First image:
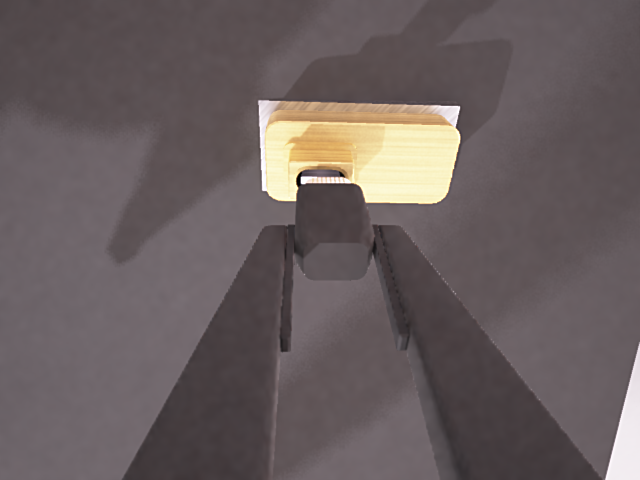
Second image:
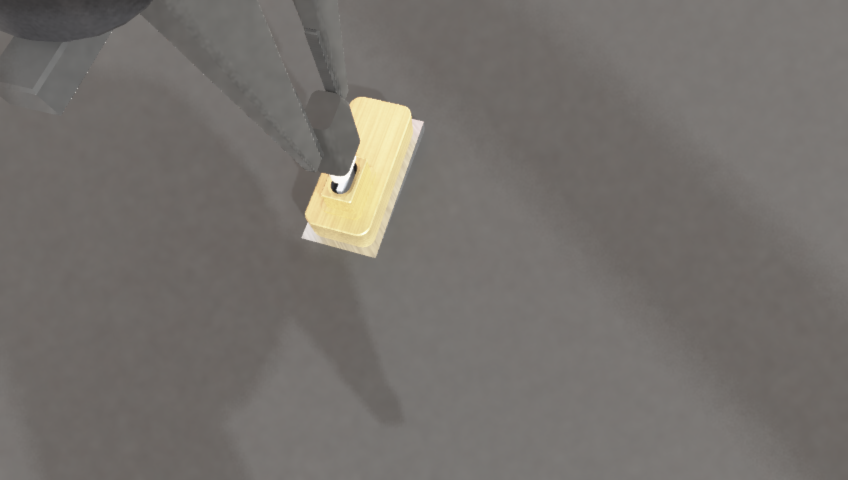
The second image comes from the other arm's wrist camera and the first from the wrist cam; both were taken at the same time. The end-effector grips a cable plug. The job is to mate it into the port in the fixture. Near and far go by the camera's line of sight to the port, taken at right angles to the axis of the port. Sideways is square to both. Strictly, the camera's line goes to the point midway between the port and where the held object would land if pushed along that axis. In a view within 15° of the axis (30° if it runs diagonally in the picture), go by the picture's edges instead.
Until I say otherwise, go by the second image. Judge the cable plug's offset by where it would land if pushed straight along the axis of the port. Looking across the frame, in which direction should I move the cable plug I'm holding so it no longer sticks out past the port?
To the left.
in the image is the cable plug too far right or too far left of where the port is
too far right
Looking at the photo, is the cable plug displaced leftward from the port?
No
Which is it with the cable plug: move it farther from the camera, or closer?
Move it closer to the camera, 1.5 mm.
